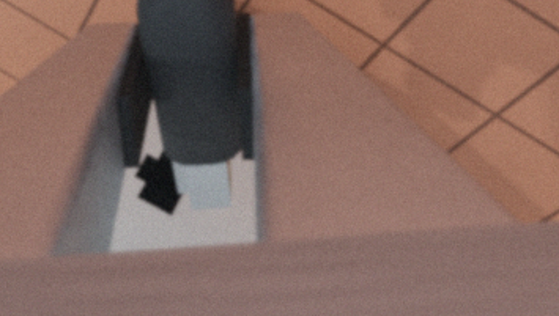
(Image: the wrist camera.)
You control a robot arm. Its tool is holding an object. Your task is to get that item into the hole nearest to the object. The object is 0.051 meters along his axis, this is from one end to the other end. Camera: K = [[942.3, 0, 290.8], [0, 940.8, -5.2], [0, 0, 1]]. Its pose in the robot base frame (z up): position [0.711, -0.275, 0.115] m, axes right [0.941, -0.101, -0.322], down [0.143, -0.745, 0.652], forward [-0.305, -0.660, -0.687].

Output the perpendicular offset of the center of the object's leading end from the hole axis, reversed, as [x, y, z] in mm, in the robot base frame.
[-5.2, 2.9, -2.8]

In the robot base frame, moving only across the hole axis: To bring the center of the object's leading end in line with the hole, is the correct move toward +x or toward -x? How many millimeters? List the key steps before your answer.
Move to the right ≈ -4.6 mm, along [0.82, -0.46, -0.35]
Move toward the bottom of the picture ≈ -4.6 mm, along [0.30, -0.17, 0.94]
x: -4.6 × 0.82 + -4.6 × 0.3 = -5.2 mm
=> -x, 5.2 mm

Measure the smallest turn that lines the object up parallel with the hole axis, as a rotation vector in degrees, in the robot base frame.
[-2, 1, -24]

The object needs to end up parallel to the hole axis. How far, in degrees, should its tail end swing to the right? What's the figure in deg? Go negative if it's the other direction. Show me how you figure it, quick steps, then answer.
Tip at [211, 179]
30 mm back along its center line: [195, 64]
If it were straight, that would be at [275, 89]
The difference has a component of 77.3 px to the left
At about 6.63 px/mm, that's 77.3 / 6.63 = 11.7 mm
Its tail end leans asin(11.7 / 30) = 23° that way, so its tip points to the right
=> 23

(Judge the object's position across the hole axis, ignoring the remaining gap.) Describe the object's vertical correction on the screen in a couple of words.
Move it up

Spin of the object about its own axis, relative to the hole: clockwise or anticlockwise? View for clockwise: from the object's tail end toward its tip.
Anticlockwise
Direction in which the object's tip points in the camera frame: [0.02, 0.70, 0.71]
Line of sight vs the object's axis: 34°
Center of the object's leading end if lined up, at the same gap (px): [187, 150]
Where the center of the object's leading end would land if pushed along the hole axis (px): [191, 208]
